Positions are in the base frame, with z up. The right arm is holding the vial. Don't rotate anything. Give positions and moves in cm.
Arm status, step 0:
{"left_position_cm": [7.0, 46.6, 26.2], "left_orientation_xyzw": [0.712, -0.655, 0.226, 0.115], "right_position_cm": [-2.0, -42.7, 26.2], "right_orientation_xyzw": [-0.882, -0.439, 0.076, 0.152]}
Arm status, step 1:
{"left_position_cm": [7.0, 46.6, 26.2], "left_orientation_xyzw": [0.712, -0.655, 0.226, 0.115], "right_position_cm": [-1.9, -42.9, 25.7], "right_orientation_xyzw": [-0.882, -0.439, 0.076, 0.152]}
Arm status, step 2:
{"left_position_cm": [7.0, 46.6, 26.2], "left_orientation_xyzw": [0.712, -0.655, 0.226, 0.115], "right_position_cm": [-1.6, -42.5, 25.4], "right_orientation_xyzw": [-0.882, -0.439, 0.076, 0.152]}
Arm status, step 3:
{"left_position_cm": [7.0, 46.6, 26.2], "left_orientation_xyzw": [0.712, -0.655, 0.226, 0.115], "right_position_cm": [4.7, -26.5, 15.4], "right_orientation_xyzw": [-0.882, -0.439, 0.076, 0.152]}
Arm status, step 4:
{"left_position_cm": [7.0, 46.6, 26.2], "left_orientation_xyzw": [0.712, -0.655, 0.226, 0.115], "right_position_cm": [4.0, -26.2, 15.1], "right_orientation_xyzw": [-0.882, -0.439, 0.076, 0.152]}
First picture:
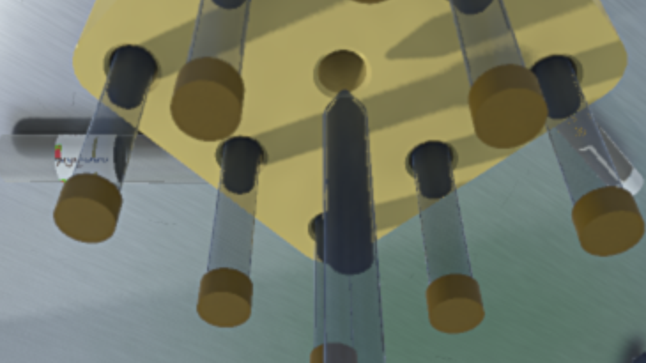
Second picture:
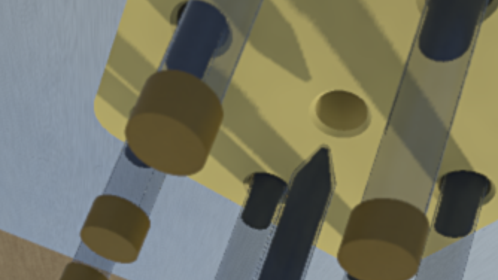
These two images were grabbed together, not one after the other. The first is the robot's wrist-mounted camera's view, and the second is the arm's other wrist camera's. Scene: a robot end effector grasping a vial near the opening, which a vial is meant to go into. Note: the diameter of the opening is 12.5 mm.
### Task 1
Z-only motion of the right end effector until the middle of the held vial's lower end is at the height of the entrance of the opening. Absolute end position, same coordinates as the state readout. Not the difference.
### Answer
[4.0, -26.2, 14.1]
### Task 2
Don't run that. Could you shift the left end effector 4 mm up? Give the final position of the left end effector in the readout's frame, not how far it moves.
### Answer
[7.0, 46.6, 26.6]
